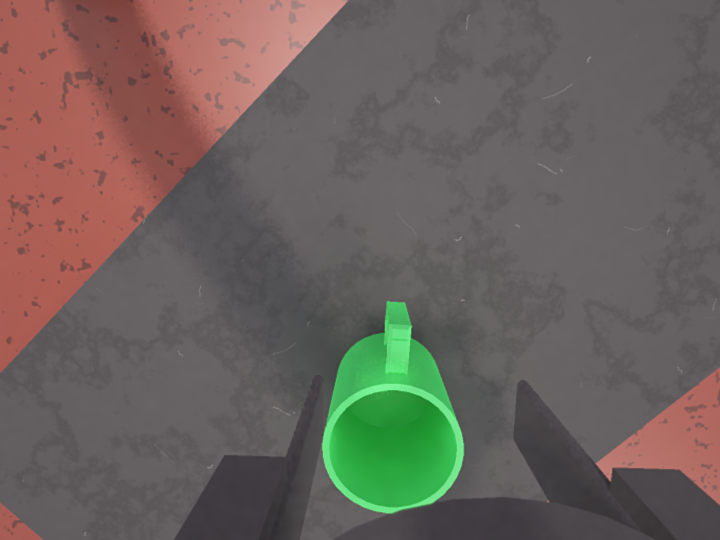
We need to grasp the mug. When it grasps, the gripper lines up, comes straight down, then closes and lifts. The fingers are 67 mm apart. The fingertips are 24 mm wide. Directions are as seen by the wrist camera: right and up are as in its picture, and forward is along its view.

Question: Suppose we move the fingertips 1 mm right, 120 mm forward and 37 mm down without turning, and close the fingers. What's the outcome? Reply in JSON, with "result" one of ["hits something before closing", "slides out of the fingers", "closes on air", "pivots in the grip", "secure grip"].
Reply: {"result": "hits something before closing"}
